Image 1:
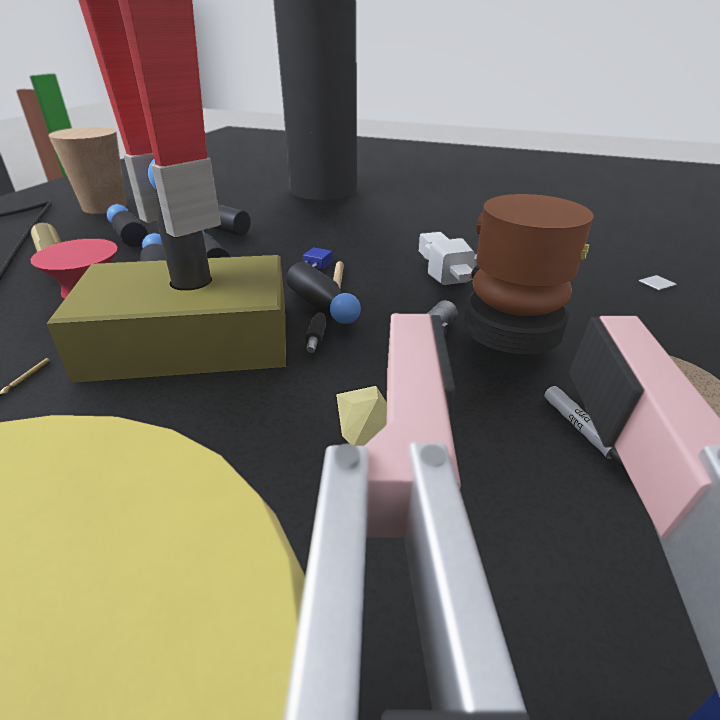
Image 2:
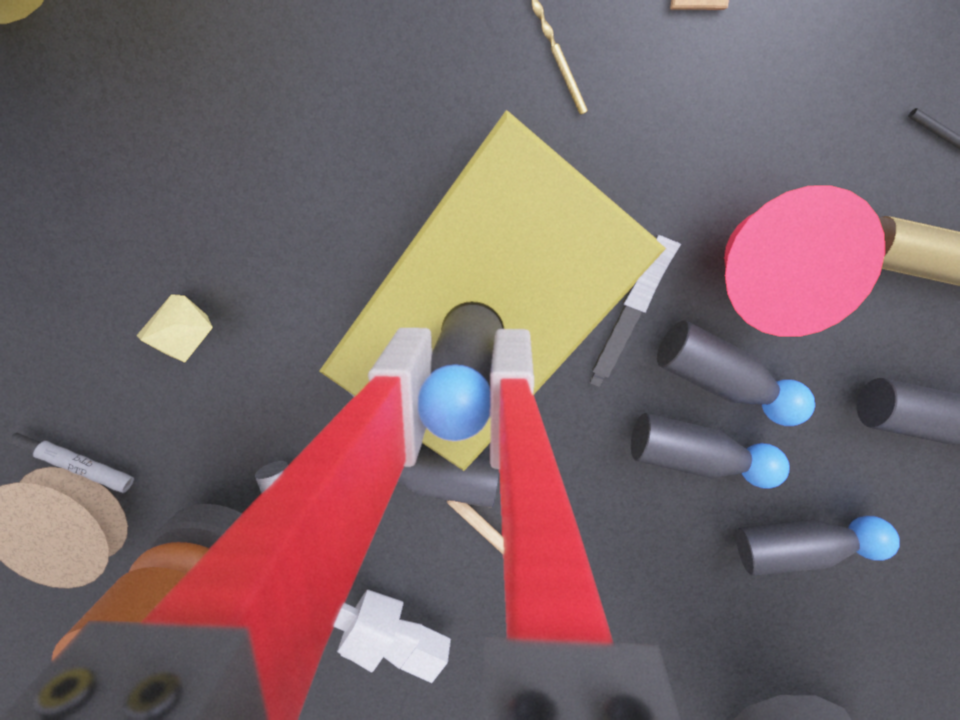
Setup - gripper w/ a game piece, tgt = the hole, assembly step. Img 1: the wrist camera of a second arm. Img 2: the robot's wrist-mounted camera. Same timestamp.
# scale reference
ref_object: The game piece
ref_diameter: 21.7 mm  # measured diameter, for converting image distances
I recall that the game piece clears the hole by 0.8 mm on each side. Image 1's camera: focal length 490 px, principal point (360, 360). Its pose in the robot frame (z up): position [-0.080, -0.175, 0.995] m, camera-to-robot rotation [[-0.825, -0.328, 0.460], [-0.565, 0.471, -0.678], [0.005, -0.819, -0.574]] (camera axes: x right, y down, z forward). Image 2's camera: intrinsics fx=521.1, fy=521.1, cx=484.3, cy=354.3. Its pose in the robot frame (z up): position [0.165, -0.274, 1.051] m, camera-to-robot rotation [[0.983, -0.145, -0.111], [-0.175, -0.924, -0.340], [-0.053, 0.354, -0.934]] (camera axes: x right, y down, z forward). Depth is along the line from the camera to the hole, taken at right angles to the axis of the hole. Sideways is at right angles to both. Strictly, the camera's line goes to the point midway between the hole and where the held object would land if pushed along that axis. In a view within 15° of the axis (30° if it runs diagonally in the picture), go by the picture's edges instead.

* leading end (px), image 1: (191, 280)
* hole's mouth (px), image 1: (191, 281)
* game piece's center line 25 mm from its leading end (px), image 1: (182, 238)
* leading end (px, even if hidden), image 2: (472, 333)
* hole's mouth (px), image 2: (472, 332)
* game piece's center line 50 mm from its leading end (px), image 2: (458, 390)
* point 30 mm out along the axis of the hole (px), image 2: (465, 362)
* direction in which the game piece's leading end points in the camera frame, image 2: [0.06, -0.35, 0.94]
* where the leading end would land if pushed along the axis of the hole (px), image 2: (472, 333)
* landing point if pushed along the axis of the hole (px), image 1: (191, 281)
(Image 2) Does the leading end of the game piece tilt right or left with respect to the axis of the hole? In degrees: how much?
0°
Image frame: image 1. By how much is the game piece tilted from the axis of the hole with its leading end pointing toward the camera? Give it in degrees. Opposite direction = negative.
0
